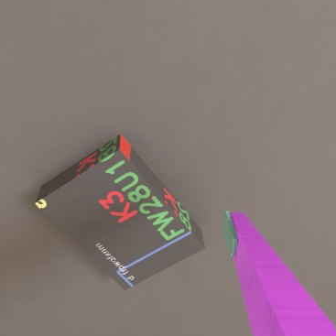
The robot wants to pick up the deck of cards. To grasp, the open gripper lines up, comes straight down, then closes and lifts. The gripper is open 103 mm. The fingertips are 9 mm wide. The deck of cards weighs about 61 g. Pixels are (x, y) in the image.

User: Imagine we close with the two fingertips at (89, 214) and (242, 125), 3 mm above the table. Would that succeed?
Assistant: No
